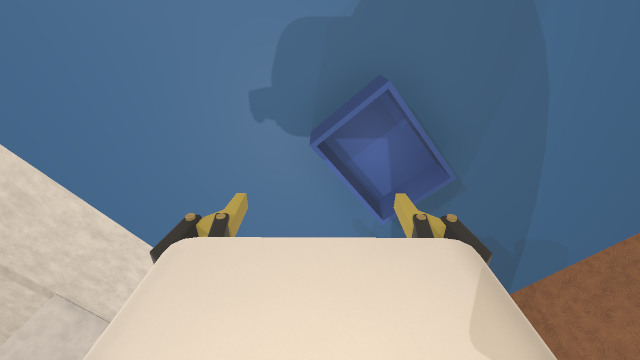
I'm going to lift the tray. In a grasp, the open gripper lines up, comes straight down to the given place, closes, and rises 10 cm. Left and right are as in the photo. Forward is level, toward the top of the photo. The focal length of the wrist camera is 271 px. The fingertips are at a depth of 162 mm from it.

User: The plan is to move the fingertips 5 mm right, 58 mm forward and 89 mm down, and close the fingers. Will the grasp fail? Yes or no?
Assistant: Yes

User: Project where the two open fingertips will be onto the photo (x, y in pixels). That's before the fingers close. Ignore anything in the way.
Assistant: [272, 78] and [383, 78]

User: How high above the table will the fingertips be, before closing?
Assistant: 13 mm

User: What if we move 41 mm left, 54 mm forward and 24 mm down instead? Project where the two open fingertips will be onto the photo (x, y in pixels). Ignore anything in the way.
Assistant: [176, 99] and [327, 99]

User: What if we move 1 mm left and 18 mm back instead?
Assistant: [248, 224] and [389, 225]

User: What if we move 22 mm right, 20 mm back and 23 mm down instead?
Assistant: [289, 207] and [414, 208]

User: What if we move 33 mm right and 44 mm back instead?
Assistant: [304, 256] and [435, 257]

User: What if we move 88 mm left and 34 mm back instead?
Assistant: [120, 244] and [254, 244]

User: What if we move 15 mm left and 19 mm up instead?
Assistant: [209, 218] and [374, 219]

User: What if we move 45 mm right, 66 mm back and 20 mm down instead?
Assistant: [321, 260] and [436, 261]

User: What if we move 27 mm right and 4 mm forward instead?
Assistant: [292, 194] and [442, 194]
